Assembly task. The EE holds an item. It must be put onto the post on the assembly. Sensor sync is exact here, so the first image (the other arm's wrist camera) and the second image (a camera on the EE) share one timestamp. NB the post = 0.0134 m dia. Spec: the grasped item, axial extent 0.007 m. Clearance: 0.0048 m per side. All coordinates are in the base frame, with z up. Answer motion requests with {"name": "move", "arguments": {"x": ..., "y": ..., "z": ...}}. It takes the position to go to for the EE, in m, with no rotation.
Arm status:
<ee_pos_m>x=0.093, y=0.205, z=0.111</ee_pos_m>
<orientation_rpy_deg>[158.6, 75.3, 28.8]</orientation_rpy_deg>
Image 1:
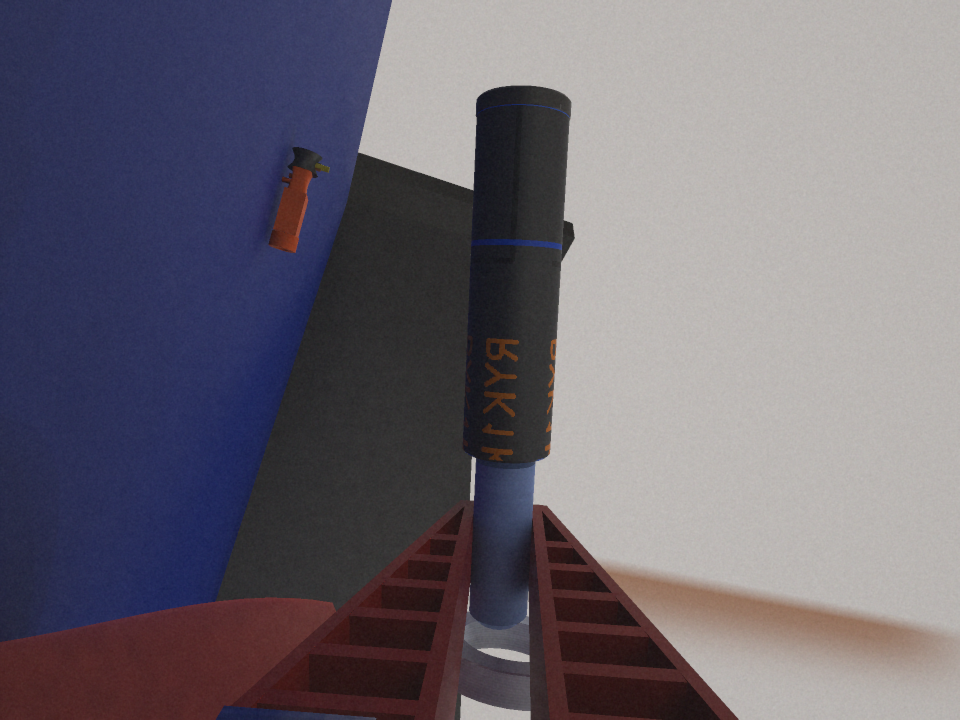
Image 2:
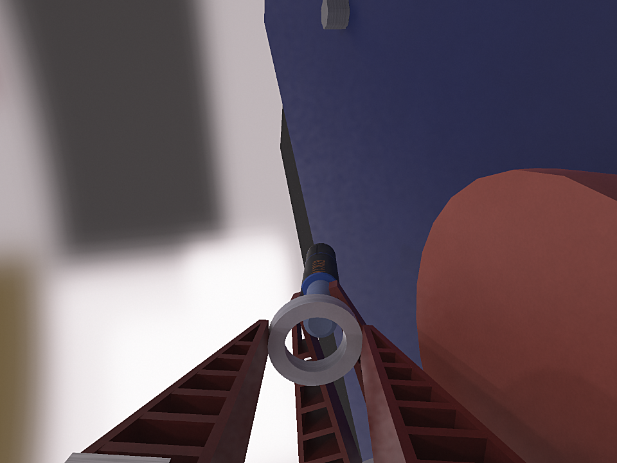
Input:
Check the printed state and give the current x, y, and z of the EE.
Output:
x=0.093, y=0.205, z=0.111
